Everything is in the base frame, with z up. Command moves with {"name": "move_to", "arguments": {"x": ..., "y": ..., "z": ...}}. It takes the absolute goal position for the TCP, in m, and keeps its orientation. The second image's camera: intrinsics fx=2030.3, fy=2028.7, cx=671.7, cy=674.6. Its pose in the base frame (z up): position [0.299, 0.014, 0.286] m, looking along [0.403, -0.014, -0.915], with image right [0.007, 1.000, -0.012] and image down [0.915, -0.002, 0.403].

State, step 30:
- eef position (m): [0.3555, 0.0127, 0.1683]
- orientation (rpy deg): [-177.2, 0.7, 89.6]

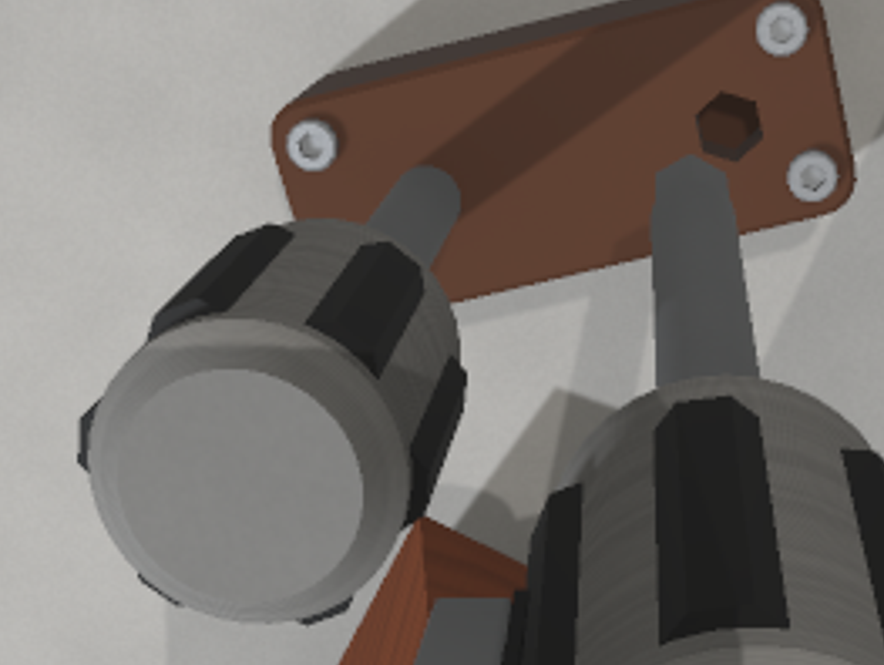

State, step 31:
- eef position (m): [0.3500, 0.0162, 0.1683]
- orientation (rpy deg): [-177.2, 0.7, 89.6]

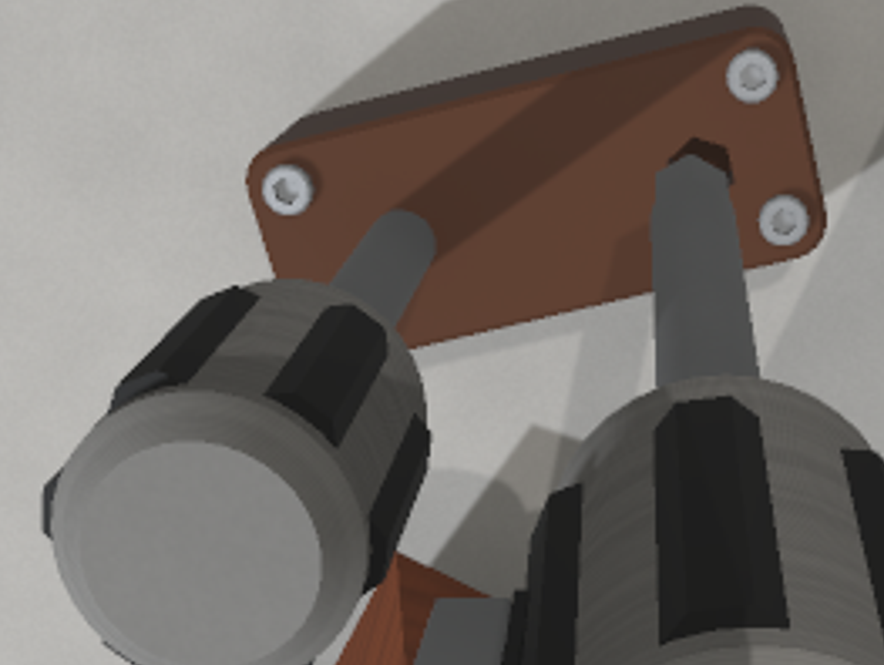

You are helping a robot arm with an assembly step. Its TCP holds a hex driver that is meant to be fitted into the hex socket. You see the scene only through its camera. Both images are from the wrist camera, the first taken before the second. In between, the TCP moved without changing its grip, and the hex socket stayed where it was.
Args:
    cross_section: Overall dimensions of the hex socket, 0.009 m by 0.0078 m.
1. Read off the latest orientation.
[-177.2, 0.7, 89.6]
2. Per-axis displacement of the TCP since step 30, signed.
[-0.0055, 0.0035, 0.0000]
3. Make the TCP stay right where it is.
{"name": "move_to", "arguments": {"x": 0.3500, "y": 0.0162, "z": 0.1683}}
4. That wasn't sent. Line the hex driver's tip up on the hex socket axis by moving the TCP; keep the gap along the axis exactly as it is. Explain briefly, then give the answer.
Now at [0.3500, 0.0162, 0.1683]
Move by [0.0050, 0.0011, 0.0000]
x: 0.3500 + 0.0050 = 0.3550
y: 0.0162 + 0.0011 = 0.0173
z: 0.1683 + 0.0000 = 0.1683
Answer: {"name": "move_to", "arguments": {"x": 0.3550, "y": 0.0173, "z": 0.1683}}
